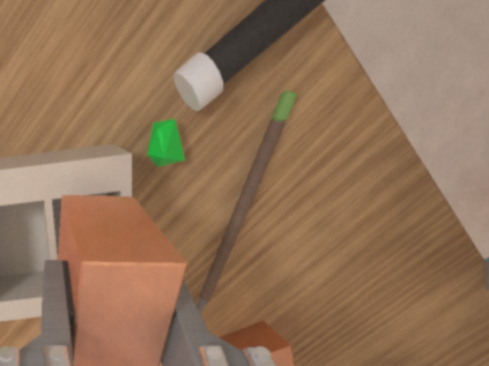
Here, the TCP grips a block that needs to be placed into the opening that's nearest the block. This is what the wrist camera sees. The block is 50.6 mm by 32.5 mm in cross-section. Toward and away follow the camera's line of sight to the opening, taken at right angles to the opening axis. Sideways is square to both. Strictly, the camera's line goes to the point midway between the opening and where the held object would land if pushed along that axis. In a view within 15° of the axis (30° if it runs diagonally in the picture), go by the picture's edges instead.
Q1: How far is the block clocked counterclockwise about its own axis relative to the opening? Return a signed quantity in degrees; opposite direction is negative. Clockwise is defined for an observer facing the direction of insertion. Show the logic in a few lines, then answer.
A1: Across its leading end, its midline runs from (59, 246) to (122, 247)
Matched to the opening, that would run from (60, 251) to (123, 243)
So it's rolled about 8° clockwise
Answer: -8
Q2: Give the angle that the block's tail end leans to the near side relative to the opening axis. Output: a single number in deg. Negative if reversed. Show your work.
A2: If it were straight, the block would be seen about 22° from end-on
It's seen about 25° from end-on
Its tail end leans 25 - 22 = 3° to the far side, so its leading end points to the near side
Answer: -3
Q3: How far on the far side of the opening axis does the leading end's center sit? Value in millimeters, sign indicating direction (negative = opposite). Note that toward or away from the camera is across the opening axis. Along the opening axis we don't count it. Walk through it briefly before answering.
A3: Leading end at (91, 247), opening at (88, 246)
Gap along the axis ≈ 8.5 mm
Pushed straight in, it lands at (88, 241)
Its miss has a component of 4.1 px to the near side
Scale that way ≈ 1.84 px/mm
Offset = 4.1 / 1.84 = 2.2 mm
Answer: -2.2
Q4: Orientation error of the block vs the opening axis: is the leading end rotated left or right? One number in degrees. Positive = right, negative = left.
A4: 2
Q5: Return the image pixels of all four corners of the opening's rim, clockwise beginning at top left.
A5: (51, 199), (121, 190), (121, 287), (60, 294)
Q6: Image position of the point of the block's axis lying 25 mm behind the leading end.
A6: (99, 270)
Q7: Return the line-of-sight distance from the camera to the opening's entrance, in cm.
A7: 20.0 cm
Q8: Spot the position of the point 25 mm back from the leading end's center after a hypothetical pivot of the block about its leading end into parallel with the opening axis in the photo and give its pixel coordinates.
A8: (100, 267)
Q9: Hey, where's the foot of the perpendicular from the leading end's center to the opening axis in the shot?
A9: (91, 252)
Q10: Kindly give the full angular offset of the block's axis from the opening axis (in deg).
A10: 4 degrees
